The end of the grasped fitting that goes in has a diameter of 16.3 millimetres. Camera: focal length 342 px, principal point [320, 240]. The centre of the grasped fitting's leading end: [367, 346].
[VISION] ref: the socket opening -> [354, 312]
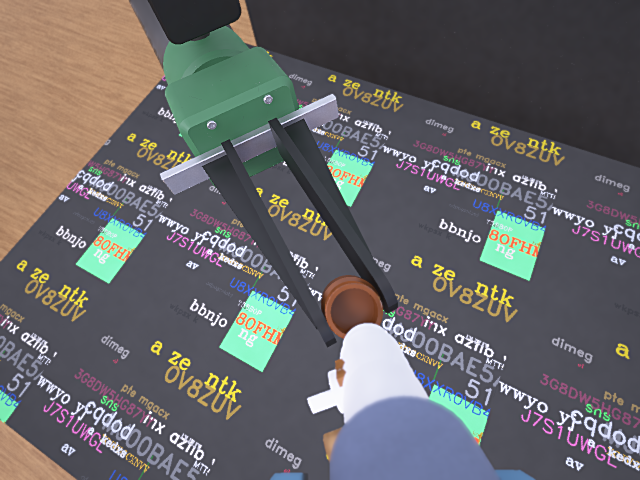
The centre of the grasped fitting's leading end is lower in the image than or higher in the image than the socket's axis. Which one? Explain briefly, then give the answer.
Tip at [367, 346], socket at [354, 312]
Gap along the axis ≈ 12.8 mm
Pushed straight in, it lands at [362, 337]
Its miss has a component of 25.2 px down in the image
Scale that way ≈ 2.77 px/mm
Offset = 25.2 / 2.77 = 9.1 mm
So: Lower

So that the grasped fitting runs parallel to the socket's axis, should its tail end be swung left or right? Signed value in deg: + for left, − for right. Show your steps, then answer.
Tip at [367, 346]
50 mm back along its center line: [400, 455]
If it were straight, that would be at [408, 423]
The difference has a component of 7.1 px left
At about 5.51 px/mm, that's 7.1 / 5.51 = 1.3 mm
Its tail end leans asin(1.3 / 50) = 1° that way, so its tip points right
So: -1

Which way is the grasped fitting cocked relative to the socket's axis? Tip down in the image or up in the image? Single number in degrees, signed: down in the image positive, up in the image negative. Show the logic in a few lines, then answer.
Tip at [367, 346]
50 mm back along its center line: [400, 455]
If it were straight, that would be at [408, 423]
The difference has a component of 33.5 px down in the image
At about 5.64 px/mm, that's 33.5 / 5.64 = 5.9 mm
Its tail end leans asin(5.9 / 50) = 7° that way, so its tip points up in the image
So: -7

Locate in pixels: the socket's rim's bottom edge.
[354, 336]

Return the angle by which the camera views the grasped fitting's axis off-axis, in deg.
23 degrees

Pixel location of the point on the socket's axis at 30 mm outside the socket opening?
[366, 330]

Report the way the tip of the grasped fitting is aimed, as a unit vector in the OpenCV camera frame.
[0.02, -0.08, 1.00]

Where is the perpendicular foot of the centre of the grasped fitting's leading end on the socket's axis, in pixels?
[358, 318]
